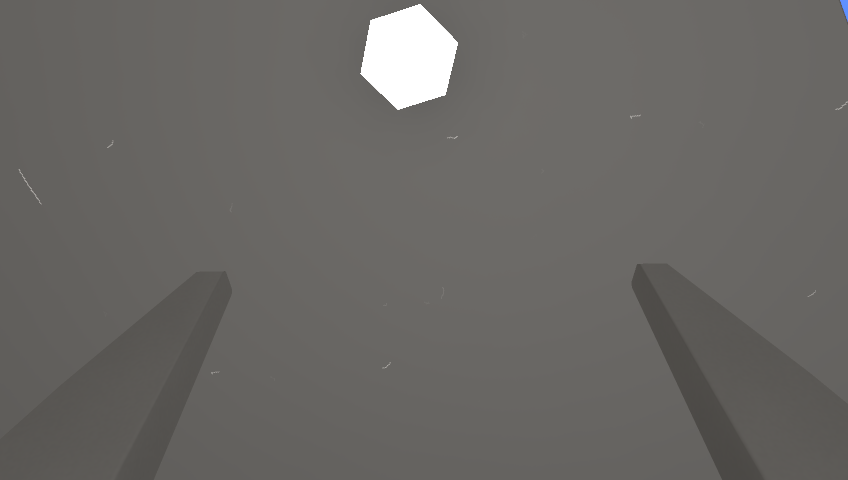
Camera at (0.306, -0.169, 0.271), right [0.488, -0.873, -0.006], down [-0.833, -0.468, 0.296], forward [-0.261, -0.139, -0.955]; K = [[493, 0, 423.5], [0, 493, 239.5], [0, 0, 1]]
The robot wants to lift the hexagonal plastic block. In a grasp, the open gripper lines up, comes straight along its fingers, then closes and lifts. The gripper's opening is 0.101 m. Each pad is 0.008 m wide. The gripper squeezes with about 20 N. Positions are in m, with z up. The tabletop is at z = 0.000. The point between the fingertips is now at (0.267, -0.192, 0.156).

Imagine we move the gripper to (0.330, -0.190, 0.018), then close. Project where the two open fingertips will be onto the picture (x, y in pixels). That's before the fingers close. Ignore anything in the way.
(383, 66) and (593, 61)

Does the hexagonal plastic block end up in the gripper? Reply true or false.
false

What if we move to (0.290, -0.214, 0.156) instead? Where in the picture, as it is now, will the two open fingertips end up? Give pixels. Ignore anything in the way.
(348, 247) and (763, 239)

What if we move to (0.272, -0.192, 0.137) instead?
(260, 243) and (617, 237)
